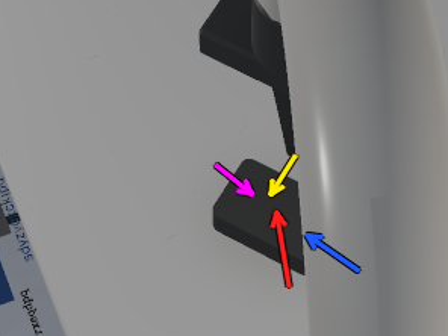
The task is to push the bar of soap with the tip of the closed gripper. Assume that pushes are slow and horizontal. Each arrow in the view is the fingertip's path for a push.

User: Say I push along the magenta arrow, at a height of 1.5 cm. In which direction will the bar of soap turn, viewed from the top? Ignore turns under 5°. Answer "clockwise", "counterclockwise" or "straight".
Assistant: straight
